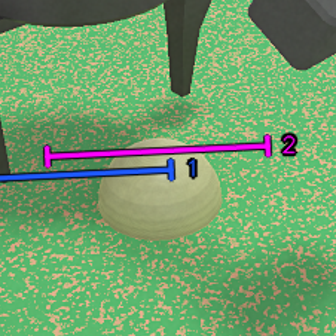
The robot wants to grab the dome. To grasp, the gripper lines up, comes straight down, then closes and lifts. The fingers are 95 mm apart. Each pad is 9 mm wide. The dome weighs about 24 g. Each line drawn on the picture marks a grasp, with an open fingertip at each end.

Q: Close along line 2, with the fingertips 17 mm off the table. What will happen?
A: It slips out of the fingers as they lift.
